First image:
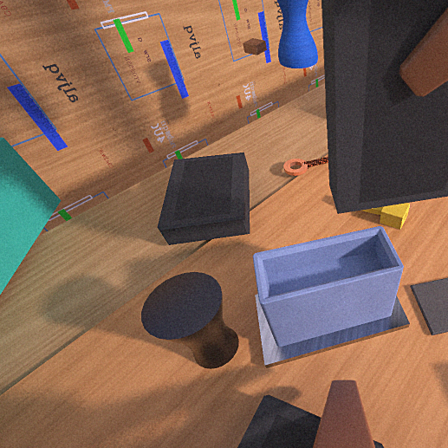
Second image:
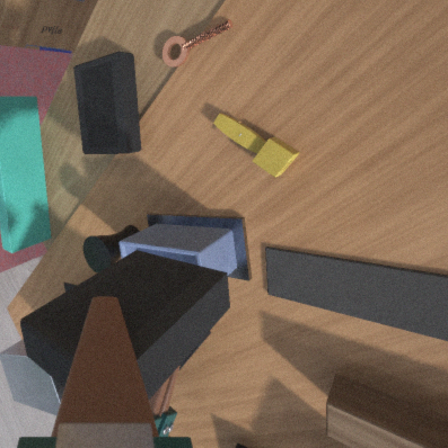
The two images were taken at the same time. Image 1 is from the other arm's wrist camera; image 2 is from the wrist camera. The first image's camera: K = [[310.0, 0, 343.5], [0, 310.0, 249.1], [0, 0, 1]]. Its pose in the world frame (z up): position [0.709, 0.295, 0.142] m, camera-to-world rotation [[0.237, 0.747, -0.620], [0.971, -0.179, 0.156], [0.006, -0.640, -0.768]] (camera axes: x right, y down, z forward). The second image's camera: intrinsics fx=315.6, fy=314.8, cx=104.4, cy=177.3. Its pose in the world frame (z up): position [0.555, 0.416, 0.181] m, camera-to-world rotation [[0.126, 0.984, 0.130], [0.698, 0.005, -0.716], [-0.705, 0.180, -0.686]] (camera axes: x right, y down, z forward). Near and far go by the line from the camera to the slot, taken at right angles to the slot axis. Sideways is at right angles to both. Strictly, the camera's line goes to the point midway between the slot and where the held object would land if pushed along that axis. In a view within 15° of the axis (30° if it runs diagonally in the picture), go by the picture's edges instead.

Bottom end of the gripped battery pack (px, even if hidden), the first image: (393, 192)
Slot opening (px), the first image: (327, 260)
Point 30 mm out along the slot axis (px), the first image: (324, 204)
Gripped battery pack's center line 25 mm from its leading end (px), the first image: (404, 134)
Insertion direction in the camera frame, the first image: [-0.01, 0.64, 0.77]
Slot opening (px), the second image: (157, 266)
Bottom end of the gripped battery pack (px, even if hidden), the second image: (179, 274)
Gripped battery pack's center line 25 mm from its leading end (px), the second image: (146, 300)
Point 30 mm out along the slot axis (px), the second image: (122, 287)
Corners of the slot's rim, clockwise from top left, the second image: (123, 246), (194, 257), (198, 290), (127, 273)
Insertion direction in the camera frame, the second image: [0.70, -0.18, 0.69]
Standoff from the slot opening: 21 mm
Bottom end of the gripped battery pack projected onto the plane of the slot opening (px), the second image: (202, 258)
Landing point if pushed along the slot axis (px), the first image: (387, 229)

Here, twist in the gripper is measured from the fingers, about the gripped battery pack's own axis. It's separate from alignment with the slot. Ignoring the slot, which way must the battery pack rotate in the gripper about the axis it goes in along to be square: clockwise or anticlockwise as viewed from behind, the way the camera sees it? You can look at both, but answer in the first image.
clockwise

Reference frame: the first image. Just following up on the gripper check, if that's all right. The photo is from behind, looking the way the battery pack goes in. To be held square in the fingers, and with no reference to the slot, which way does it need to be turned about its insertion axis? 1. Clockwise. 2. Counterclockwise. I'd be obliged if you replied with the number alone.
1

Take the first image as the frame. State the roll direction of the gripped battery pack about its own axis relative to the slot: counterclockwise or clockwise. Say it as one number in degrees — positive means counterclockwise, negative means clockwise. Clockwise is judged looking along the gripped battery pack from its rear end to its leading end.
-4.2

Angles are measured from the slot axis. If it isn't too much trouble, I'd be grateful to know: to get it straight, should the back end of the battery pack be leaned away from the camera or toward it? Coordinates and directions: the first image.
Away

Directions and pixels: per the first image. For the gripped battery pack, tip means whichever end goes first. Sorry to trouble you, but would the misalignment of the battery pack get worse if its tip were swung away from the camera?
Yes

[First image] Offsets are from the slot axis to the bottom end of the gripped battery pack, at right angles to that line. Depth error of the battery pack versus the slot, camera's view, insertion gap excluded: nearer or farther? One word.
farther

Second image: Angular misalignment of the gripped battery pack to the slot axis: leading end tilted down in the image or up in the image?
Up

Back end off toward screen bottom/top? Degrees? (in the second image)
Toward screen bottom, 1.8°
